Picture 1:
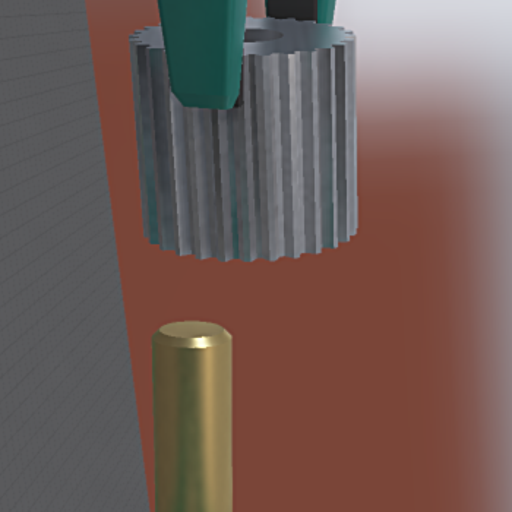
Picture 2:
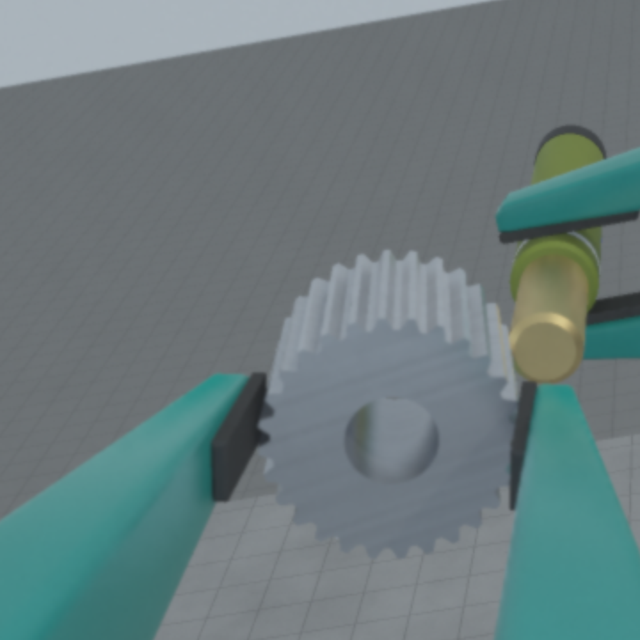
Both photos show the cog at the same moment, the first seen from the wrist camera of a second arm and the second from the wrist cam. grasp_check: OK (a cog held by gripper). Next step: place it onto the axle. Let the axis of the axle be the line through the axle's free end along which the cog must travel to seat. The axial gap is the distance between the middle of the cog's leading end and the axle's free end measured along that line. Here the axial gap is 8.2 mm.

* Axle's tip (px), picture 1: (191, 329)
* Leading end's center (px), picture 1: (251, 228)
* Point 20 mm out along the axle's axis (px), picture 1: (189, 139)
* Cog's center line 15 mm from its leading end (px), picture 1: (245, 96)
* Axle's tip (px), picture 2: (545, 351)
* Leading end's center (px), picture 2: (395, 360)
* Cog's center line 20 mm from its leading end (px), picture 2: (392, 434)
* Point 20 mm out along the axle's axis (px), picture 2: (535, 418)
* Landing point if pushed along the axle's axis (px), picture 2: (405, 335)
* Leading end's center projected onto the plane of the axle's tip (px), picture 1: (251, 298)
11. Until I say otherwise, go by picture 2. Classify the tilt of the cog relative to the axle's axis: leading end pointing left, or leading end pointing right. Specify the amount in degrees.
Left, 6.3 deg
